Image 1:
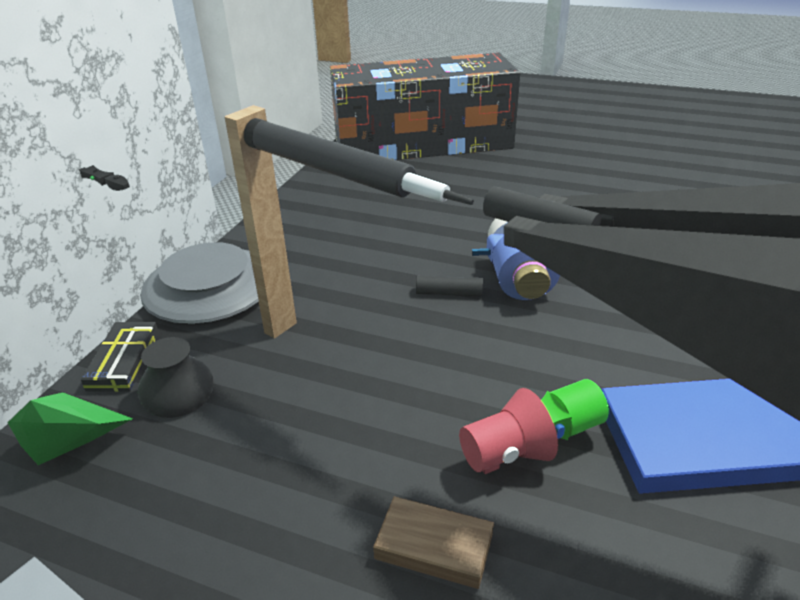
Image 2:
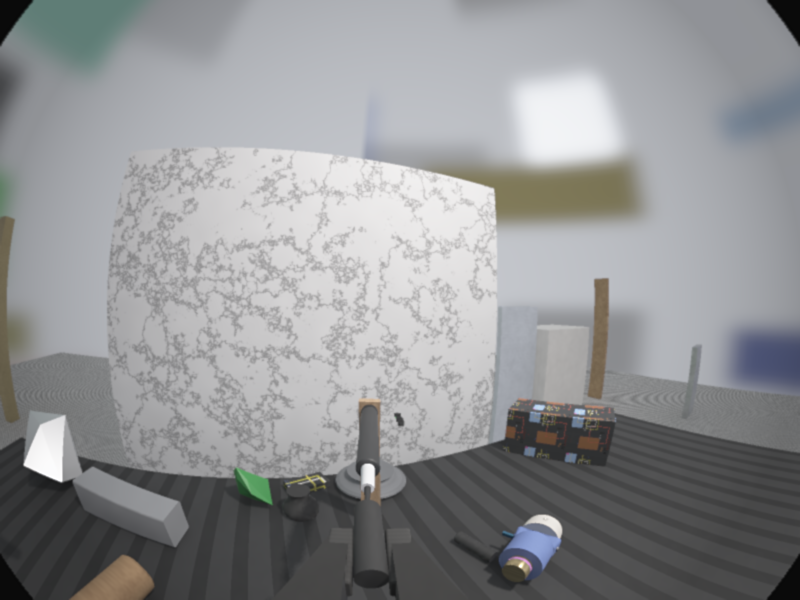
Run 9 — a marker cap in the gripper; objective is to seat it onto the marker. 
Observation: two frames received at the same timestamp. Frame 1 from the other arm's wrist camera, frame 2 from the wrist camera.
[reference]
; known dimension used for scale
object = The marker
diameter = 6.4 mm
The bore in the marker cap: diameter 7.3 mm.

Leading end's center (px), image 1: (490, 200)
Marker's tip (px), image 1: (472, 202)
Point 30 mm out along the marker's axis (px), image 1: (552, 228)
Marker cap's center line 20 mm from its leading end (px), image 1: (545, 216)
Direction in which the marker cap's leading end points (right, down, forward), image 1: [-0.80, -0.32, 0.51]
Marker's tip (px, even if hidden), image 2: (367, 503)
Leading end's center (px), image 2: (367, 508)
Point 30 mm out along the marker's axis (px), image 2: (366, 555)
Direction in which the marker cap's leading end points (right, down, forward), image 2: [-0.12, 0.03, 0.99]
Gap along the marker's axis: 6.7 mm
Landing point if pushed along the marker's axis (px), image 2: (367, 498)
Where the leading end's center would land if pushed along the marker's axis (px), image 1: (472, 195)

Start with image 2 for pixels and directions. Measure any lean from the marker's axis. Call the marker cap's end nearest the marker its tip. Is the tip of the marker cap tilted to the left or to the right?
The tip is tilted to the left.

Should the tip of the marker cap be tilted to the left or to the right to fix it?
The tip should be tilted to the right.

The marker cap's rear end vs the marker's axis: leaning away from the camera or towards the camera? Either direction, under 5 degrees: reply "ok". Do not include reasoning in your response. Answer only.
ok
